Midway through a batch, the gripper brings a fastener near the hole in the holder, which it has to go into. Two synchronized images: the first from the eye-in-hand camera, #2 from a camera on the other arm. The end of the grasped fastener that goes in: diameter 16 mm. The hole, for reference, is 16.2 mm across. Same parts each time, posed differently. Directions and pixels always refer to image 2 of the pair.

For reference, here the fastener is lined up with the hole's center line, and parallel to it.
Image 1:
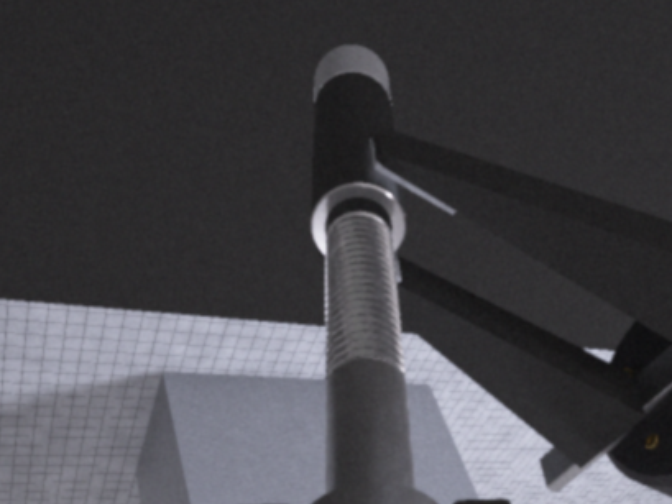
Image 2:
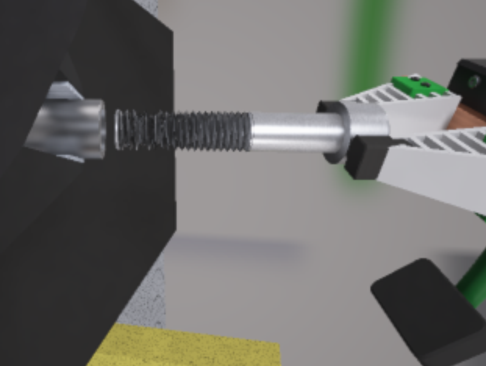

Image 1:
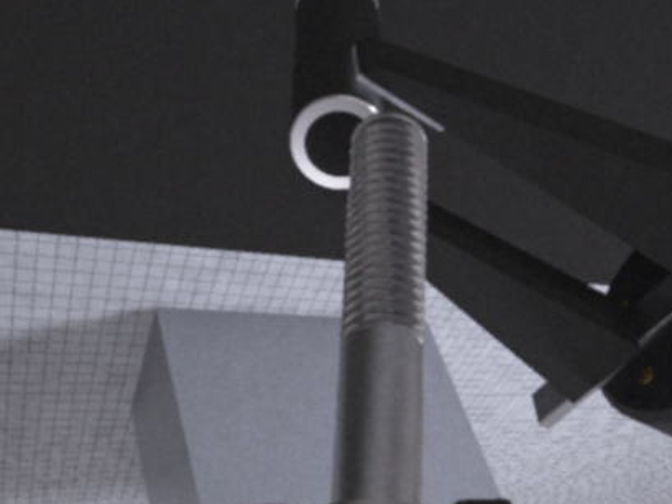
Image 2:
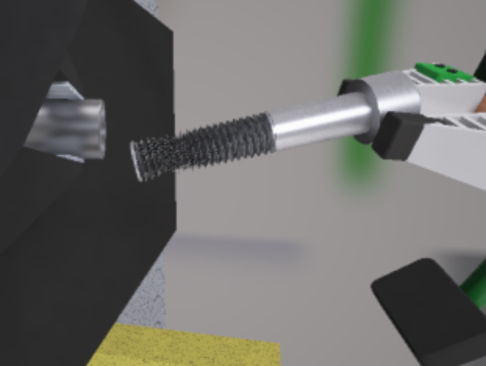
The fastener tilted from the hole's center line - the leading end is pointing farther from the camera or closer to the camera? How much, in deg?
farther, 2 deg
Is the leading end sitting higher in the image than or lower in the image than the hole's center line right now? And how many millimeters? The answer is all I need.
lower, 12 mm
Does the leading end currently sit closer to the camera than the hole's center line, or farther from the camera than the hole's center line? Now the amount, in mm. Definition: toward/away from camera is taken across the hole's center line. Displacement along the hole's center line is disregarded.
closer, 5 mm
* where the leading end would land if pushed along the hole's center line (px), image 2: (101, 161)

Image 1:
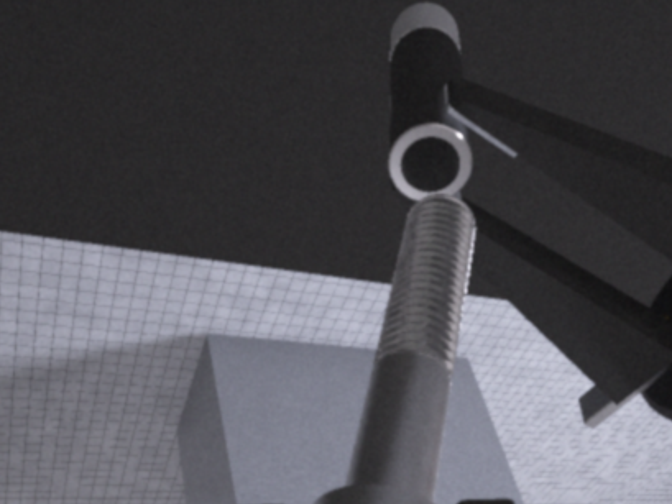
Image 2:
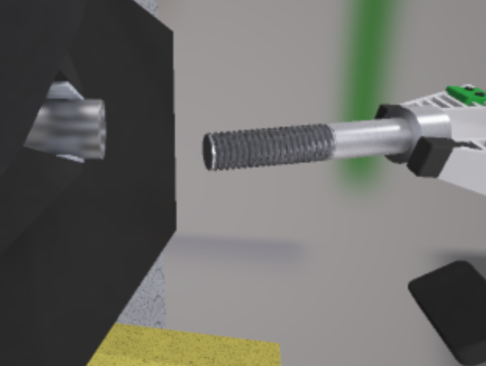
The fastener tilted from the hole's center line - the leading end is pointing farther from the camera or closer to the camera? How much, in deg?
closer, 6 deg
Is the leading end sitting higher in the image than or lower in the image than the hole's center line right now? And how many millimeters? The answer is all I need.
lower, 8 mm
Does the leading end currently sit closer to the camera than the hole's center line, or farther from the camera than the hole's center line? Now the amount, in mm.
farther, 3 mm
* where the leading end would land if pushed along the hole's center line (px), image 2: (103, 151)

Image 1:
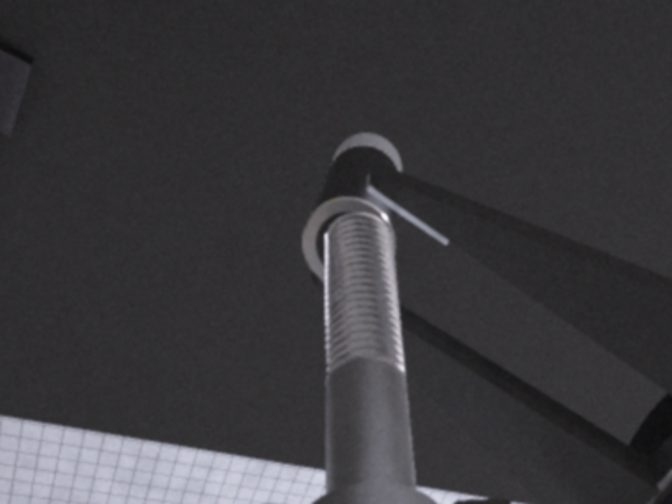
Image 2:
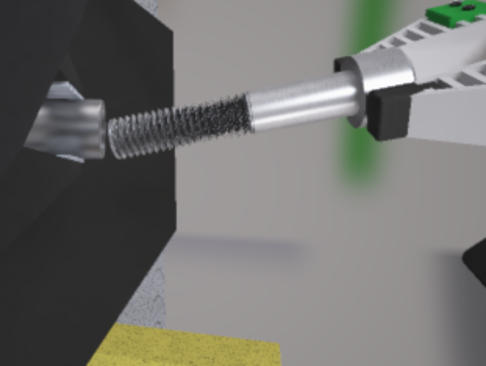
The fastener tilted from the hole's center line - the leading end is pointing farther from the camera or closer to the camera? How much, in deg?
farther, 11 deg
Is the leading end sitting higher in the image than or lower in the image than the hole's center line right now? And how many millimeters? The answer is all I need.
lower, 4 mm
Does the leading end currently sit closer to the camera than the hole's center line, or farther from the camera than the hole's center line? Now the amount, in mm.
closer, 1 mm
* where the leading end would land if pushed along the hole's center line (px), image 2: (102, 139)

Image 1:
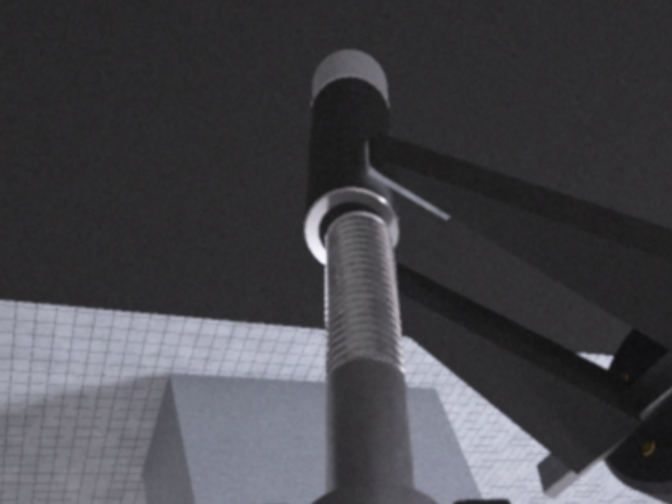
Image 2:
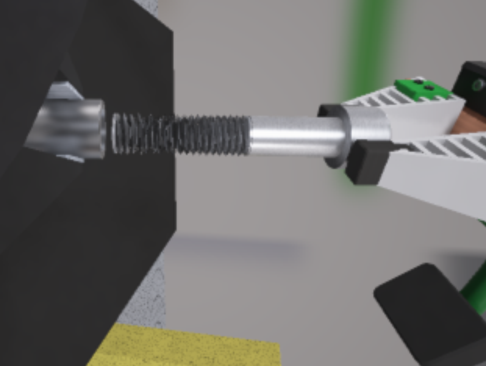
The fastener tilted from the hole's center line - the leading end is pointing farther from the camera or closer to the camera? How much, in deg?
farther, 1 deg
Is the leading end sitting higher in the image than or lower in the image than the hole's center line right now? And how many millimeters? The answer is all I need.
lower, 1 mm
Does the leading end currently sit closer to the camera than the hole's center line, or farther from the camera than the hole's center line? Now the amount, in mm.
closer, 1 mm
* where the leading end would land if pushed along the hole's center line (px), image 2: (102, 133)
